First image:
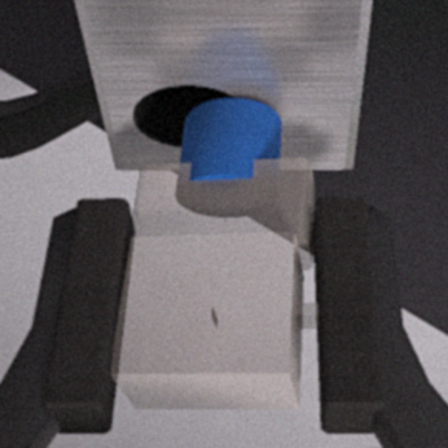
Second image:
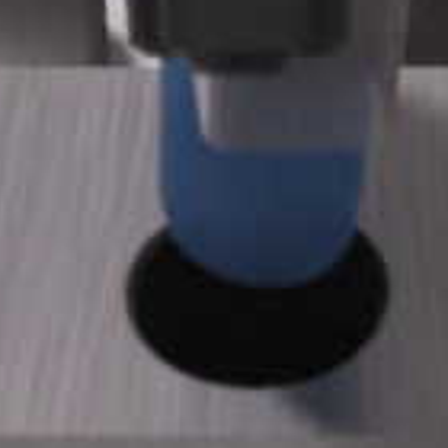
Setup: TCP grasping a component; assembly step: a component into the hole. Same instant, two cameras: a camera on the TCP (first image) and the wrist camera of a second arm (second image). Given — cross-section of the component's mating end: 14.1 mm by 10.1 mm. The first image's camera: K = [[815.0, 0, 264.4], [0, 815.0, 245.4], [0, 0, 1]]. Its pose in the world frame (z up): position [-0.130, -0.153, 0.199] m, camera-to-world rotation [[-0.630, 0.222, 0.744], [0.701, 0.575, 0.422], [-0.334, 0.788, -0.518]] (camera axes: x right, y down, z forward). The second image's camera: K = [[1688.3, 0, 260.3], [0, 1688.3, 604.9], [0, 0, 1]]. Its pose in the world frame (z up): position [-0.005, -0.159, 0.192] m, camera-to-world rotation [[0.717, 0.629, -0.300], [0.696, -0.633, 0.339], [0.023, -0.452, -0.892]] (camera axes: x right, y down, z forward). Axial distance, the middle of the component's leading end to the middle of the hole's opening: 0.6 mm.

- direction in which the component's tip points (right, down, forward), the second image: [-0.06, 0.68, 0.73]
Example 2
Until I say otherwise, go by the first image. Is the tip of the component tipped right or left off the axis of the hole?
right
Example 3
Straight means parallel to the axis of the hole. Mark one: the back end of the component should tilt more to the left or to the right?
right
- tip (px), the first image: [233, 120]
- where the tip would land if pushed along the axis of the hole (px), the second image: [257, 218]
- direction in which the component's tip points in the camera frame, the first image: [0.05, -0.85, 0.53]
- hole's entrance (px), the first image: [191, 118]
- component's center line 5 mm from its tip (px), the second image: [263, 119]
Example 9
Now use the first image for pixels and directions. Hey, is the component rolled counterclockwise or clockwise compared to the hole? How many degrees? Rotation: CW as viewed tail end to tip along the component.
counterclockwise, 7 degrees
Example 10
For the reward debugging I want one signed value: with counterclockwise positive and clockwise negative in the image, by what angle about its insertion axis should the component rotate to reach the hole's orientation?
-7°
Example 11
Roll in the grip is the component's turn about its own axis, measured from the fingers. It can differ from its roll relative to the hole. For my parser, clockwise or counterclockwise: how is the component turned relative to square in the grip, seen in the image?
counterclockwise
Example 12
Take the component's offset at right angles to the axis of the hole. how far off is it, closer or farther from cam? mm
closer, 1 mm
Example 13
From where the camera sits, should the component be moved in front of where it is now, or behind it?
behind
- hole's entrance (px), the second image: [257, 285]
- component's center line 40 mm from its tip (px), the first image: [208, 380]
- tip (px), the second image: [257, 207]
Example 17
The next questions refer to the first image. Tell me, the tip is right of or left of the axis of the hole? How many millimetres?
right, 6 mm
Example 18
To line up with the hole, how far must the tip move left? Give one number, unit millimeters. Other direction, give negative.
6
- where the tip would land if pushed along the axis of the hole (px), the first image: [233, 117]
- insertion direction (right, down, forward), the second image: [0.01, 0.72, 0.69]
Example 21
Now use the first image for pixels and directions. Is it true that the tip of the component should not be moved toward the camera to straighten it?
Yes
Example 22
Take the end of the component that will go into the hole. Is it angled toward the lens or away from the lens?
Toward the lens
